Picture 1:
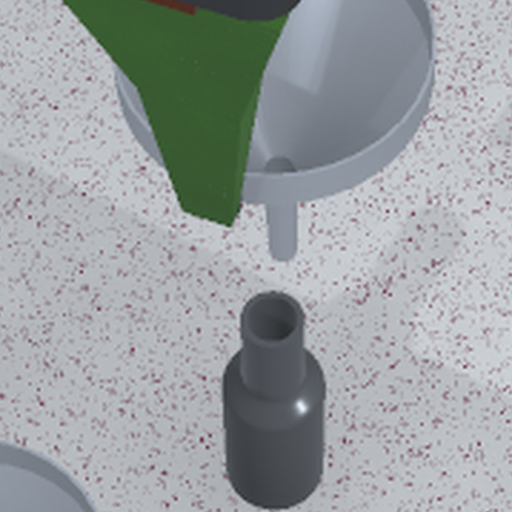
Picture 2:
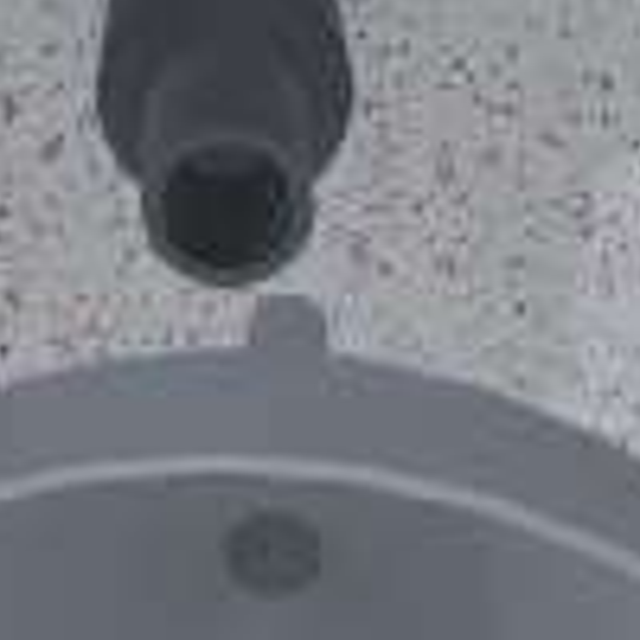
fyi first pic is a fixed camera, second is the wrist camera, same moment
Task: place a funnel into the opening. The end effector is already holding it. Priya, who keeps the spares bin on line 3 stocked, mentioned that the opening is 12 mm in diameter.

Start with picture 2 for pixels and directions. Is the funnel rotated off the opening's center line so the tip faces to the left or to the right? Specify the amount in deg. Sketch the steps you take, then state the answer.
Tip at (287, 330)
30 mm back along its center line: (276, 515)
If it were straight, that would be at (303, 514)
The difference has a component of 26.8 px to the left
At about 15.22 px/mm, that's 26.8 / 15.22 = 1.8 mm
Its tail end leans asin(1.8 / 30) = 3° that way, so its tip points to the right
Answer: 3° right

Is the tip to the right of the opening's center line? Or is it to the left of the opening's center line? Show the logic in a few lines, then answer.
Tip at (287, 330), opening at (227, 207)
Gap along the axis ≈ 24.2 mm
Pushed straight in, it lands at (277, 218)
Its miss has a component of 49.4 px to the right
Scale that way ≈ 11.39 px/mm
Offset = 49.4 / 11.39 = 4.3 mm
Answer: Right

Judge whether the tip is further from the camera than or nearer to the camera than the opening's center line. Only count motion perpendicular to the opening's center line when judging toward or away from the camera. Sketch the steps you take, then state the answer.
Picture 2: tip at (287, 330), opening at (227, 207)
Picture 1: tip at (283, 250), opening at (272, 319)
Let g be the gap along the axis, d the offset away from picture 2's camera, and s the offset to the right in picture 2
s ≈ 4.3 mm
In picture 2 it looks 9.7 mm out along the axis: 0.36 g + 0.93 d - 0.03 s = 9.7
In picture 1 it looks 15.5 mm out along the axis: 0.51 g - 0.28 d + 0.81 s = 15.5
Solving: g = 24.2 mm, d = 1.2 mm
Answer: Further
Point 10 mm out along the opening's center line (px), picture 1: (272, 296)
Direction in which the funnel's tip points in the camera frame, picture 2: [0.11, -0.35, 0.93]
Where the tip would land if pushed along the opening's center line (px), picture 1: (283, 305)

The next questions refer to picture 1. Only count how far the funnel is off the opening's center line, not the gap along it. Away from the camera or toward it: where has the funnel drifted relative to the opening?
Away from it

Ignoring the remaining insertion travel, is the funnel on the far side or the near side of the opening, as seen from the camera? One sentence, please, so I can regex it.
It is on the far side.
